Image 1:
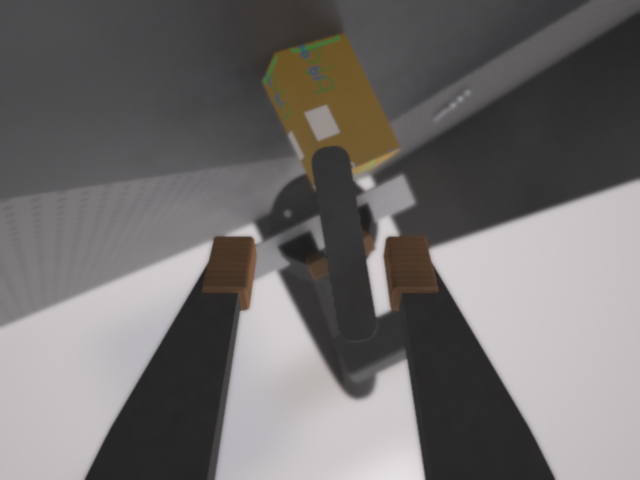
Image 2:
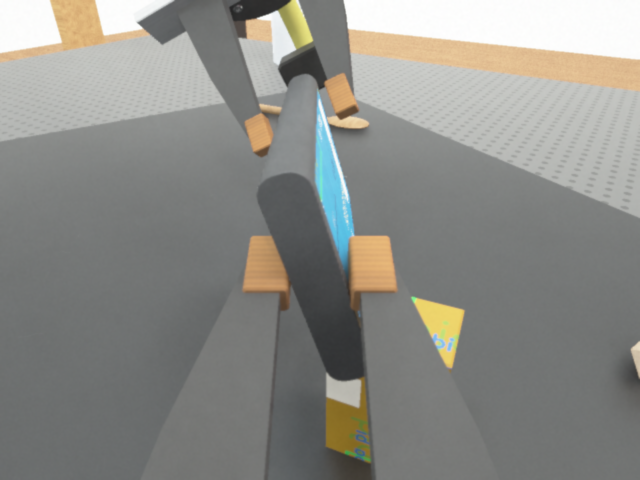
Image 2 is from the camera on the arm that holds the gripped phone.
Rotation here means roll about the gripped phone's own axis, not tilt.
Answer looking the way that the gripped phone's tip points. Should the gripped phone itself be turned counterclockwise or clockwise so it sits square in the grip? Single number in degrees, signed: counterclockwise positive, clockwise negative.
-16.7
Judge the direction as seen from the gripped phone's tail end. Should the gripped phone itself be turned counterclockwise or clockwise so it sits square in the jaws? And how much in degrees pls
clockwise, 16.7 deg
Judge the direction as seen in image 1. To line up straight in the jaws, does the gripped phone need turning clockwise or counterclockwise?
counterclockwise
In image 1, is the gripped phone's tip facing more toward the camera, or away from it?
toward
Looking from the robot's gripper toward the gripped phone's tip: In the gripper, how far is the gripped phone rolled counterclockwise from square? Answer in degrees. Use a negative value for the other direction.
16.7
